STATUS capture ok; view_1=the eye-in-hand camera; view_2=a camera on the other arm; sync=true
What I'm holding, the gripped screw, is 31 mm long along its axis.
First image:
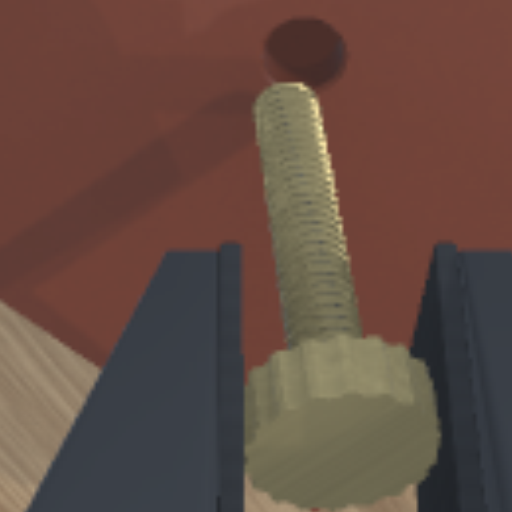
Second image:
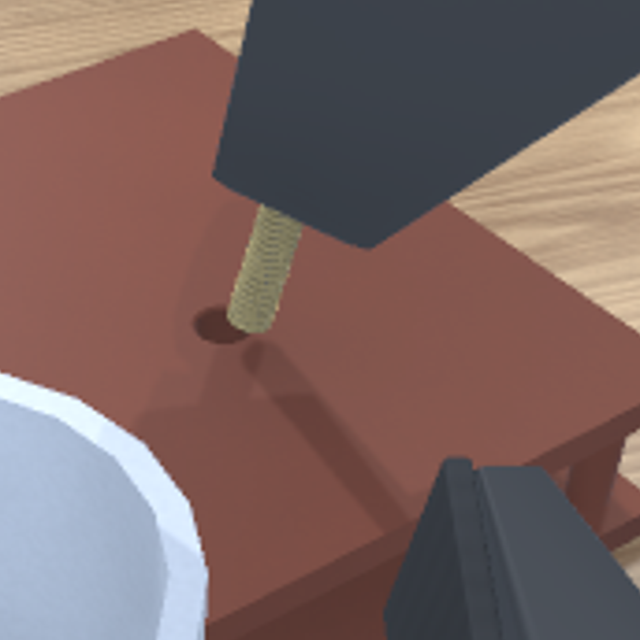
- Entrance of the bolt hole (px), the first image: (302, 57)
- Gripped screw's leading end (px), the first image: (286, 105)
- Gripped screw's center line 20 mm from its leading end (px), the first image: (319, 307)
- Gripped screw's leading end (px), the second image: (248, 320)
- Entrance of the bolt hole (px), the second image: (222, 324)
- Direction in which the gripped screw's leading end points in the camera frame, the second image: [-0.16, 0.75, 0.64]
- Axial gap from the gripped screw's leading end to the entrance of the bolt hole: 2.1 mm
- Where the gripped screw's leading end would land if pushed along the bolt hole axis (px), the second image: (247, 335)
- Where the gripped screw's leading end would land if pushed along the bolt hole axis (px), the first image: (285, 91)

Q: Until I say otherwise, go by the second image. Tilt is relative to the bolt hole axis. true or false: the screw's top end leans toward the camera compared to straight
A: false

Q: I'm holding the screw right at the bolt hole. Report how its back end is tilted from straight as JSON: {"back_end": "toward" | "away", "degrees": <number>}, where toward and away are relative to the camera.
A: {"back_end": "away", "degrees": 3}

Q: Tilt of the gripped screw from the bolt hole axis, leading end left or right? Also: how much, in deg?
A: 11° left

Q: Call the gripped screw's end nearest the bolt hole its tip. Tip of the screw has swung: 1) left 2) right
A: 1

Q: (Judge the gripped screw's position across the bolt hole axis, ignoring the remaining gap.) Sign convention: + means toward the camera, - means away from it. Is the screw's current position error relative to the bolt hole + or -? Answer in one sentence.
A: The error is +.

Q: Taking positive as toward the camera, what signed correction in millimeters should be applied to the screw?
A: -1.6 mm

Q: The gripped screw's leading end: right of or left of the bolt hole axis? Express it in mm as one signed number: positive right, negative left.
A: 2.7
